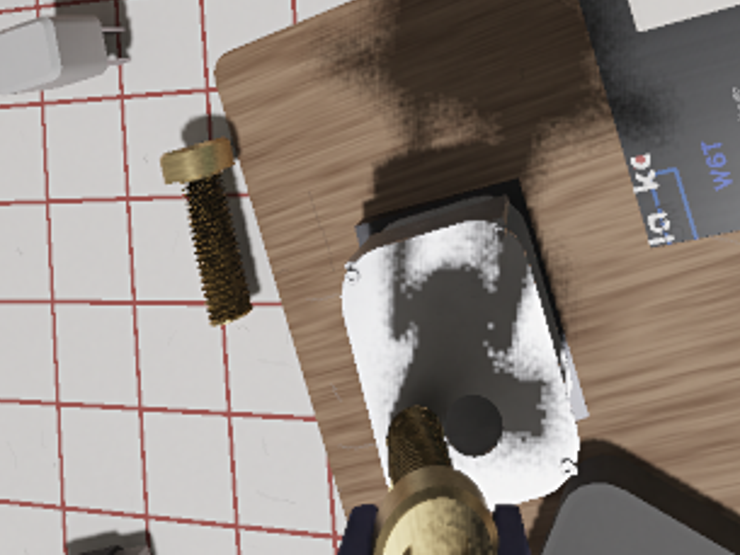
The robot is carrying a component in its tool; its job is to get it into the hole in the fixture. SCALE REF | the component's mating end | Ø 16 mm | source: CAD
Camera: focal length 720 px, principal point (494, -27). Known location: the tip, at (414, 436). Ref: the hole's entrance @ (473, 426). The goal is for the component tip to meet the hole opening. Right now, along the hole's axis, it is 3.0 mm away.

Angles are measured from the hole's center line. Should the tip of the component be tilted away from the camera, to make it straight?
No

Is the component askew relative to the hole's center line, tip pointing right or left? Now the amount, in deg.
left, 11°

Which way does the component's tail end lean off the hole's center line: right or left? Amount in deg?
right, 11°

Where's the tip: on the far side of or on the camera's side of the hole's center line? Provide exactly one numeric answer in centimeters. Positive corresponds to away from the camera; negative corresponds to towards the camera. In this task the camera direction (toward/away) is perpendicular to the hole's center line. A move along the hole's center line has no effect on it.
0.5

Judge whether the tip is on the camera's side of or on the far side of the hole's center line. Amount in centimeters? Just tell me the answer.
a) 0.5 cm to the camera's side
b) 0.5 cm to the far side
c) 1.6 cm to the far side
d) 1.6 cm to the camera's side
b

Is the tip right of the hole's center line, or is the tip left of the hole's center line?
left

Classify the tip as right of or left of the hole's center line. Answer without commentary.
left
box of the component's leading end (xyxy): [387, 407, 439, 465]
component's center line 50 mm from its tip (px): (431, 526)
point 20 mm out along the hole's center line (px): (467, 466)
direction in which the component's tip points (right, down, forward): [-0.18, 0.23, 0.96]
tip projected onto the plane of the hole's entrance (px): (415, 430)
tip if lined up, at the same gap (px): (472, 431)
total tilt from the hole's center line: 15°
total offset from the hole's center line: 1.6 cm
